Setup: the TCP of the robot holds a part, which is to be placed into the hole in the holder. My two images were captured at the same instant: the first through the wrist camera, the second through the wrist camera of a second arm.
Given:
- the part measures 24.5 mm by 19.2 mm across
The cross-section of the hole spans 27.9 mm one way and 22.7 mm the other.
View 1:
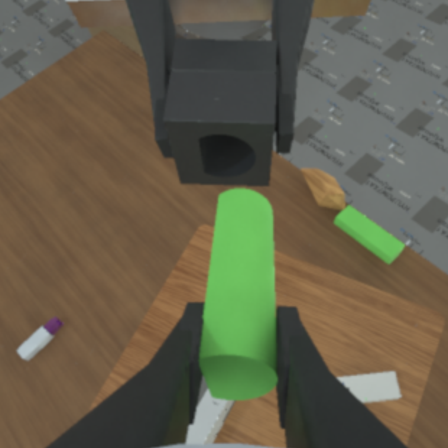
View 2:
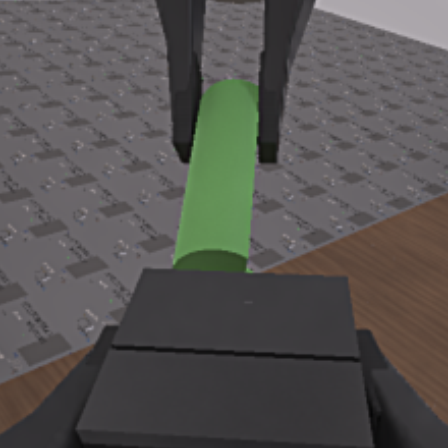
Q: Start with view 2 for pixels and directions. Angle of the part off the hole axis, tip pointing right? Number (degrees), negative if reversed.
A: 3
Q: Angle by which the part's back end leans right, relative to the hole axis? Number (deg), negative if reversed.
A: -3
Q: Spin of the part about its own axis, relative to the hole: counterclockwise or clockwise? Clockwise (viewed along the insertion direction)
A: Counterclockwise
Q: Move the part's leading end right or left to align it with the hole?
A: Right
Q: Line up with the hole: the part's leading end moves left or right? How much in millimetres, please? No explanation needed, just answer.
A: 9 mm right
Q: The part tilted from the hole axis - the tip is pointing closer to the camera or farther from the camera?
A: Farther
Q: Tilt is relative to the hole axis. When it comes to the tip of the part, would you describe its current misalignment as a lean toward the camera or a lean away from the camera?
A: Away
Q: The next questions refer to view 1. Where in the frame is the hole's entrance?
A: [222, 157]
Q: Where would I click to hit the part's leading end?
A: [240, 214]
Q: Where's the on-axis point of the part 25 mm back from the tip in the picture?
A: [238, 260]
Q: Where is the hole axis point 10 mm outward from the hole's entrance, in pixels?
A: [220, 177]
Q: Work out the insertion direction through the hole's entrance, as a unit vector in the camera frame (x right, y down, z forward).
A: [0.04, -0.92, 0.39]
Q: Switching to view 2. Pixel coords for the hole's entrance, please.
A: [244, 349]
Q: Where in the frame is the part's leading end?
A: [217, 278]
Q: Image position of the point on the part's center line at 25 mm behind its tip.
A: [225, 207]
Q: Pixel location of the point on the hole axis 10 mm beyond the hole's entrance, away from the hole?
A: [247, 321]
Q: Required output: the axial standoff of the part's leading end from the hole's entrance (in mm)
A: 27
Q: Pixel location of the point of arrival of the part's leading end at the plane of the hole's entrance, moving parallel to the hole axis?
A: [203, 345]
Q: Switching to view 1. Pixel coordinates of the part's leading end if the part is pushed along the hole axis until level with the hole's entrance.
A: [243, 157]
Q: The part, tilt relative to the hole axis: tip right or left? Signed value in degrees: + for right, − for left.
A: 1
